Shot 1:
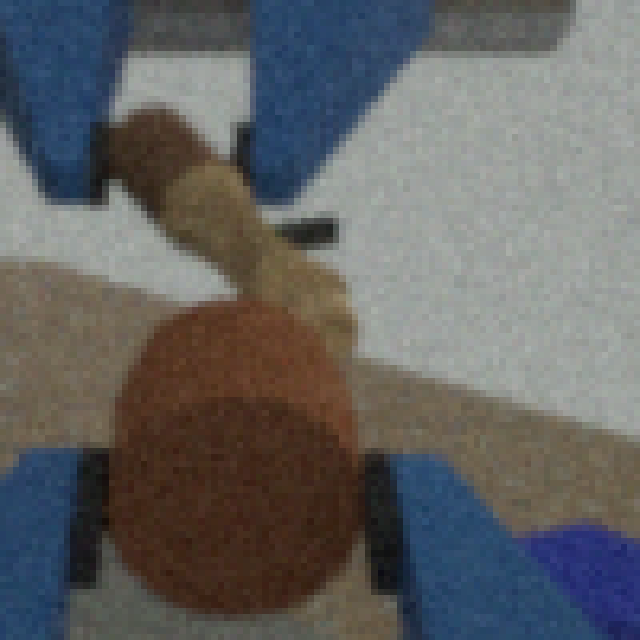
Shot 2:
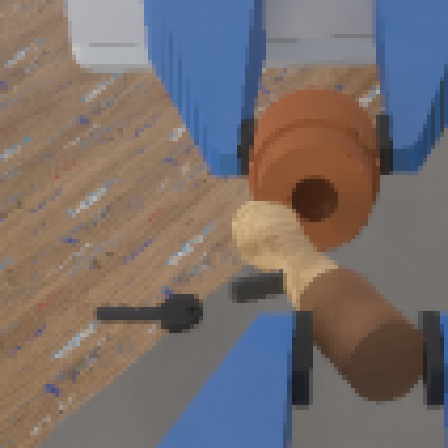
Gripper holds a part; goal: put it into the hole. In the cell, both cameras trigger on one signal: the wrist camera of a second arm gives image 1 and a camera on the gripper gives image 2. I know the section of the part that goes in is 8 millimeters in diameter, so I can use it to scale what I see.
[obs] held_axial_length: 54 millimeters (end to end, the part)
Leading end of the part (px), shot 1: (331, 340)
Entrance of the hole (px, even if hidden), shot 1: (234, 388)
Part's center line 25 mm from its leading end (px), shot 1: (238, 243)
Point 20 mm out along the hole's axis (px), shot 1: (233, 304)
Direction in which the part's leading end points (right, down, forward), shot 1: [0.37, 0.46, -0.81]
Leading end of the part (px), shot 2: (252, 219)
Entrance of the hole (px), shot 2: (314, 199)
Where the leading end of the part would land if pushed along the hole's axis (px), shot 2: (255, 195)
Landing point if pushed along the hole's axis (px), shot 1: (336, 382)
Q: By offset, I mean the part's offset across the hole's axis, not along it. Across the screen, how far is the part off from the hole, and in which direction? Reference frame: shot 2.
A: 10 mm to the left
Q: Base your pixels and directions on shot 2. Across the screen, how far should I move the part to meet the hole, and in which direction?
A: 10 mm to the right
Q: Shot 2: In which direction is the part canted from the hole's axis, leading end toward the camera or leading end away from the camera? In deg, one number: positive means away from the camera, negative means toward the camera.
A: 5
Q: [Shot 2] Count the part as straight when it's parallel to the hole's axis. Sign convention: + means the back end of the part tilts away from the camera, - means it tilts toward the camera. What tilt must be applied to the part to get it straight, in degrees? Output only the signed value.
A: +5
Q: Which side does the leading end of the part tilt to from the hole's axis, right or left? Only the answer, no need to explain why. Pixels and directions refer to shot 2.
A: Left
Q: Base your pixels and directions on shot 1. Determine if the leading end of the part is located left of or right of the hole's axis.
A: Right
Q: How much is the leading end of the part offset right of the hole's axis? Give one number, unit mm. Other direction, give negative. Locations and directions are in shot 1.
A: 10
